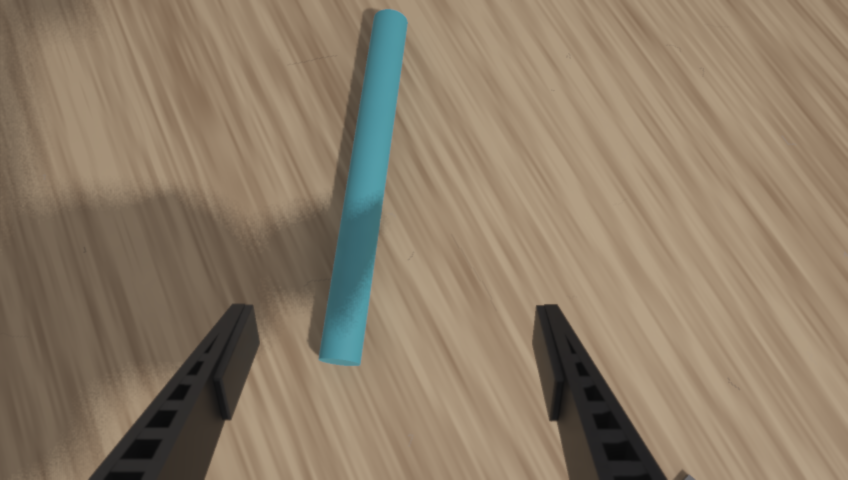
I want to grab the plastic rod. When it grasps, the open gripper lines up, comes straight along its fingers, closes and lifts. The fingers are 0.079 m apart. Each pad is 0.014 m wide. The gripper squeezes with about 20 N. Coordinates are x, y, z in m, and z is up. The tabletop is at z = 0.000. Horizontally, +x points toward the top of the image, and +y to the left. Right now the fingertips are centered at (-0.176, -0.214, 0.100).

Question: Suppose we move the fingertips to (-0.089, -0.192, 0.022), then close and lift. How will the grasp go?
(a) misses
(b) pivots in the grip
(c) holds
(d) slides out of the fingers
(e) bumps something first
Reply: d

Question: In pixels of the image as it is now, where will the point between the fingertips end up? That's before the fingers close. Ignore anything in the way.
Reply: (359, 172)

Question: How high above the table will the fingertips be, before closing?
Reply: 0.022 m
